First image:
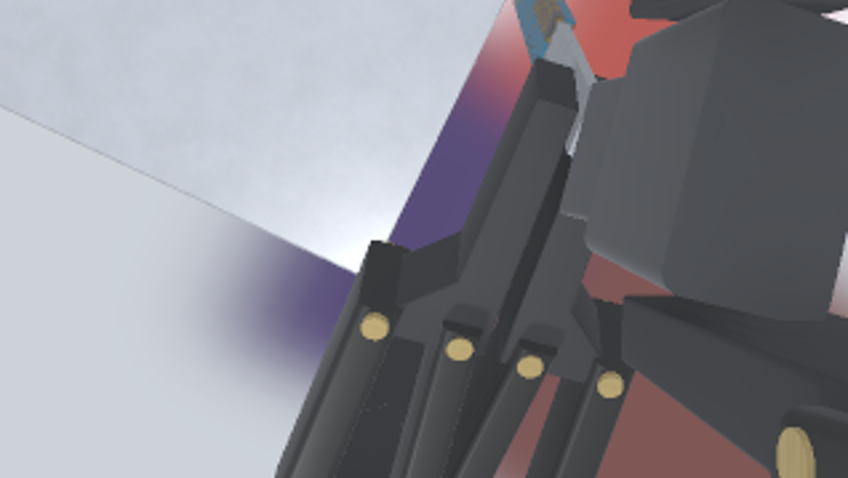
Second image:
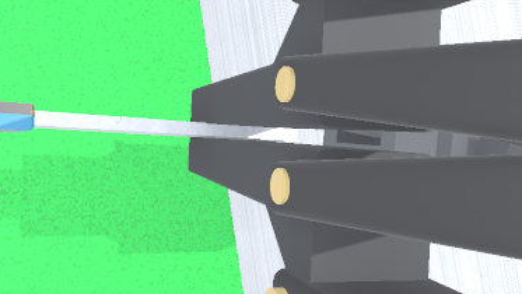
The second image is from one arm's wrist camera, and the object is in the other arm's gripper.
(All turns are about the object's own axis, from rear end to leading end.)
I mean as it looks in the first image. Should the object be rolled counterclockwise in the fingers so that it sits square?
yes
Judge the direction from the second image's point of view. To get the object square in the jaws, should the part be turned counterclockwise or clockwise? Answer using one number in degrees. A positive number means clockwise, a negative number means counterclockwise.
13
